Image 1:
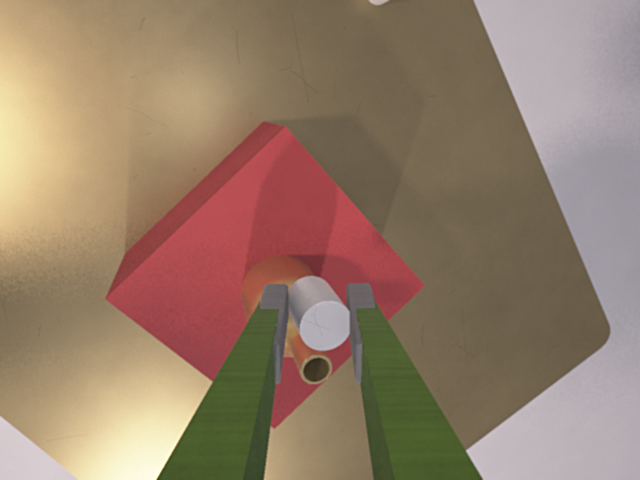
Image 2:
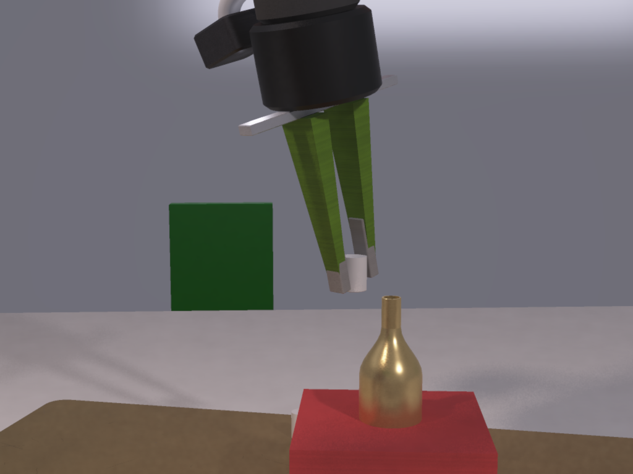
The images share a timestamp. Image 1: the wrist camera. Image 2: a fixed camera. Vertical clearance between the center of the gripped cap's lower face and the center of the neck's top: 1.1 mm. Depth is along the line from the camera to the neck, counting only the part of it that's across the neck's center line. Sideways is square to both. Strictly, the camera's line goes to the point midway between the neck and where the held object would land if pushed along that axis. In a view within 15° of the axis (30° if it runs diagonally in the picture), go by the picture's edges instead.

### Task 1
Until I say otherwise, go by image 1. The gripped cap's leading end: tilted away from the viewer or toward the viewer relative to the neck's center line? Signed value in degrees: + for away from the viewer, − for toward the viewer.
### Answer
0
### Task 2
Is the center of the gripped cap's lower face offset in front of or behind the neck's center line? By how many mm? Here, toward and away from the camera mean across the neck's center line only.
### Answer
27.6 mm in front
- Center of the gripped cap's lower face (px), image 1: (309, 298)
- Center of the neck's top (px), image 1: (316, 369)
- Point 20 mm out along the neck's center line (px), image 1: (331, 401)
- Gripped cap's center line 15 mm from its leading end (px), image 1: (320, 316)
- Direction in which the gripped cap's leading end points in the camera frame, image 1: [-0.26, -0.28, 0.92]
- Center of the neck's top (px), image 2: (391, 297)
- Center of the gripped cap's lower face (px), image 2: (353, 289)
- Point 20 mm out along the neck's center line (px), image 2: (391, 265)
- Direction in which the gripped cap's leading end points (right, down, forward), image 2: [0.00, 0.99, 0.13]
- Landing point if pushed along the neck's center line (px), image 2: (353, 291)
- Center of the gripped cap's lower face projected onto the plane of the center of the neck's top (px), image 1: (308, 297)
